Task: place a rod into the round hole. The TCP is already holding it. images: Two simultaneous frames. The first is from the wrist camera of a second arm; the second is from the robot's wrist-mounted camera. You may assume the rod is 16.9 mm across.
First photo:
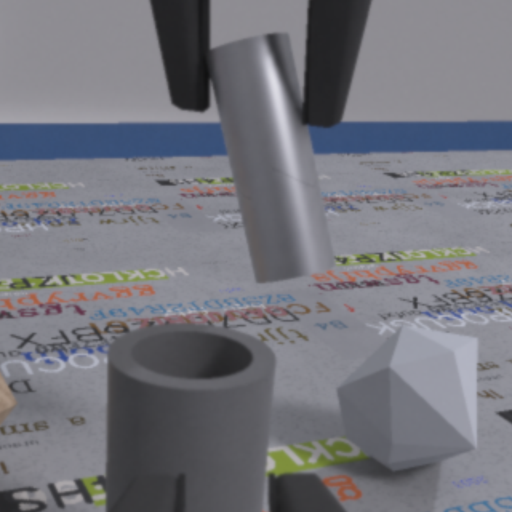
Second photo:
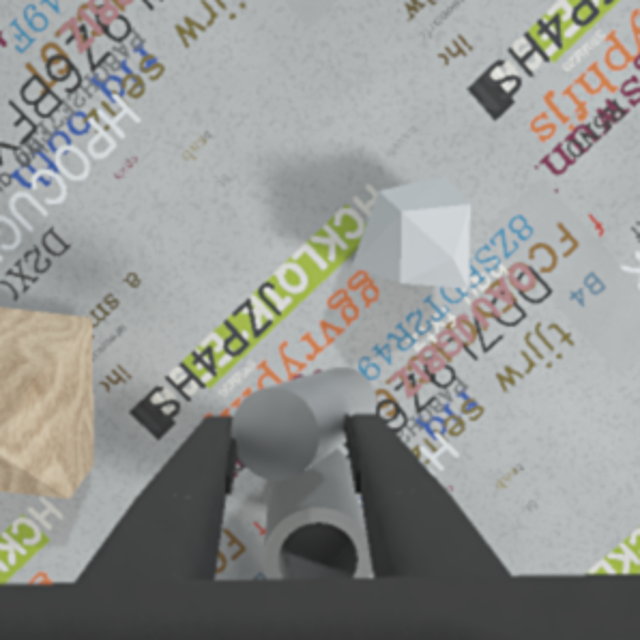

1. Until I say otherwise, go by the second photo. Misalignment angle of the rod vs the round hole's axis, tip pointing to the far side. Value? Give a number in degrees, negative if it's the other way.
10
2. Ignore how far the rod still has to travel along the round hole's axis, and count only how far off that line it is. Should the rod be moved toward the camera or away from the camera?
away from the camera
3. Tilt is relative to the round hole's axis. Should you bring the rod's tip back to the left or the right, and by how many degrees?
The left, 18°
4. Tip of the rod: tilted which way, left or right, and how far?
18° to the right
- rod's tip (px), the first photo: [295, 273]
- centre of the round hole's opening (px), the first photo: [192, 353]
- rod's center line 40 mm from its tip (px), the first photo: [253, 77]
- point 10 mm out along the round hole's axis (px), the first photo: [195, 298]
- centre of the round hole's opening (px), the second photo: [318, 560]
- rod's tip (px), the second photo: [342, 401]
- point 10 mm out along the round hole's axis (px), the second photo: [319, 579]
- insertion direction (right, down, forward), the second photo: [-0.02, -0.15, 0.99]
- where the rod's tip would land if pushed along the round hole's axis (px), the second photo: [341, 398]
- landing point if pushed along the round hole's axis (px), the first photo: [294, 287]
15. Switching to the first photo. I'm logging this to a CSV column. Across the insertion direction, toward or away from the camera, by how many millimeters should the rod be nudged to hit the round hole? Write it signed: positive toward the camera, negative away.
39.3
